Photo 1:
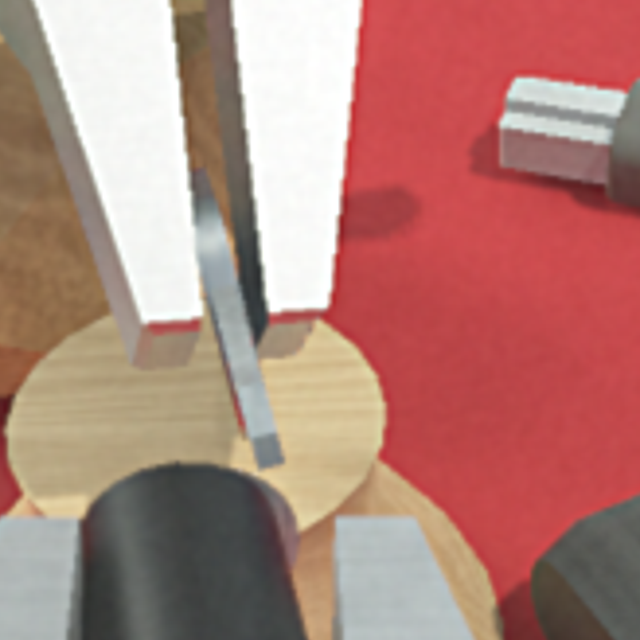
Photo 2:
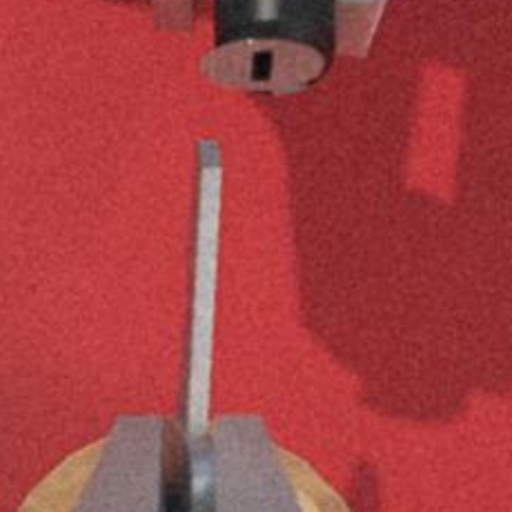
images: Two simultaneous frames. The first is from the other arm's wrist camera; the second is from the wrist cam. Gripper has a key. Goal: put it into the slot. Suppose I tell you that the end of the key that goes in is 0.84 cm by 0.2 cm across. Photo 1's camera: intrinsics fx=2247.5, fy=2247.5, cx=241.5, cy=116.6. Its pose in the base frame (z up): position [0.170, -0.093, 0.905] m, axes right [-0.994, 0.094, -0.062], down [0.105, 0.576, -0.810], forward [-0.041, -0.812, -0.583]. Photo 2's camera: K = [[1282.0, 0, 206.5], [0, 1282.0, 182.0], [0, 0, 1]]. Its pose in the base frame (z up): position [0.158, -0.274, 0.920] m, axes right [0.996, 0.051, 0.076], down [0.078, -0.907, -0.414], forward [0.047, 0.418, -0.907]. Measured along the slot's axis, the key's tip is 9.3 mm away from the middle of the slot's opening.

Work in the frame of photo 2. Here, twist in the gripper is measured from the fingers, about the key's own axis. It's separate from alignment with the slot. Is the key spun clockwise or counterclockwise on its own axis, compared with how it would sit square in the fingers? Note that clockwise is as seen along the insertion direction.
clockwise

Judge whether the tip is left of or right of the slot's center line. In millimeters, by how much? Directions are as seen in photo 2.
6.5 mm left

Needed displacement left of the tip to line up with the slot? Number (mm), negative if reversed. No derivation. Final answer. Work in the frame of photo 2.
-6.5

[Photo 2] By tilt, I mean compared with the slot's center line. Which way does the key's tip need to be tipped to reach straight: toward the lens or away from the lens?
Away from the lens, by 19°.

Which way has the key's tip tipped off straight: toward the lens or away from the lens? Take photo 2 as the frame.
Toward the lens, by 19°.

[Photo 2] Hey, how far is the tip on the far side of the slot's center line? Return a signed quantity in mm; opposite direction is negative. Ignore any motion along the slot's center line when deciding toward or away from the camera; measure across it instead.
-0.7

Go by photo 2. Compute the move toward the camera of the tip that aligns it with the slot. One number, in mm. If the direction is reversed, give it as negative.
-0.7

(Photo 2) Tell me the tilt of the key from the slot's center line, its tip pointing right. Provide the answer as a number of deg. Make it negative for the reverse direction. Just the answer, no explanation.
4

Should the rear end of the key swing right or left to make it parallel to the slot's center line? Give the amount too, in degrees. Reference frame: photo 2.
4 degrees right

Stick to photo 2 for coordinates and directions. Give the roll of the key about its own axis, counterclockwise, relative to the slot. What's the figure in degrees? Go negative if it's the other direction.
-12
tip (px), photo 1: (267, 451)
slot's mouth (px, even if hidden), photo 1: (195, 550)
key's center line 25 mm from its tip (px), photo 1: (239, 355)
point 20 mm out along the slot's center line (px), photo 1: (159, 379)
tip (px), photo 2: (205, 140)
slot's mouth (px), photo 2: (261, 65)
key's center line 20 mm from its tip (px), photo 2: (196, 318)
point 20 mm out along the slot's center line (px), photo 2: (265, 233)
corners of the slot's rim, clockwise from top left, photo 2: (252, 50), (274, 50), (270, 80), (250, 80)
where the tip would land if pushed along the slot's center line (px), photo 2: (205, 64)
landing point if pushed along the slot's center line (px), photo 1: (290, 534)
